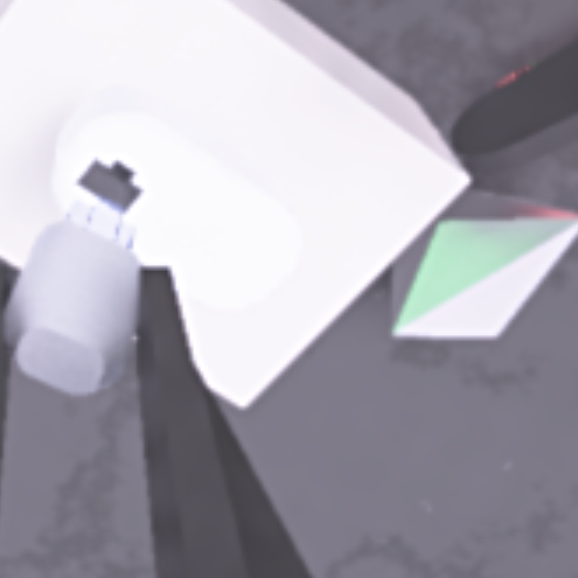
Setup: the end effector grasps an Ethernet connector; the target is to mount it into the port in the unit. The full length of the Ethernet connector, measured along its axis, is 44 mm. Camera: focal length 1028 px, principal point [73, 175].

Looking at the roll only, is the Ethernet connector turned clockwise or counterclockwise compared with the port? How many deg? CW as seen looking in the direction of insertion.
counterclockwise, 12 deg

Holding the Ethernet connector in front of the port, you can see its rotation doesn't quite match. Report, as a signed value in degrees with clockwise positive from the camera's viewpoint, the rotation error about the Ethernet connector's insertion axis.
-12 degrees

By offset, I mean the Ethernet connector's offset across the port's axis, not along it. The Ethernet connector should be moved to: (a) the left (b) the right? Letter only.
b

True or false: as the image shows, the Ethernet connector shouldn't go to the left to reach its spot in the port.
True

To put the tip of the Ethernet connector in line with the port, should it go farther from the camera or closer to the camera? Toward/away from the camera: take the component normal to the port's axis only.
farther

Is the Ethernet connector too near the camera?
Yes

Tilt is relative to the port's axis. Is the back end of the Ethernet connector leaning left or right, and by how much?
Left, 6°

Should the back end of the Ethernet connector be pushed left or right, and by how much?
Right, 6°

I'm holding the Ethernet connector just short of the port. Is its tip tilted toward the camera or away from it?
Away from the camera.

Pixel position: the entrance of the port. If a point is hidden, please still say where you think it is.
[109, 187]

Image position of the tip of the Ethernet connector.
[98, 227]

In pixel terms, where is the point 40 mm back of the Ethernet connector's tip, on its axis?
[64, 346]

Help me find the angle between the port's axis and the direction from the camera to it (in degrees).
26 deg

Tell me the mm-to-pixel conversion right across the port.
5.2

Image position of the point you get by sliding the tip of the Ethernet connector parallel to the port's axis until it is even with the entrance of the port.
[100, 176]
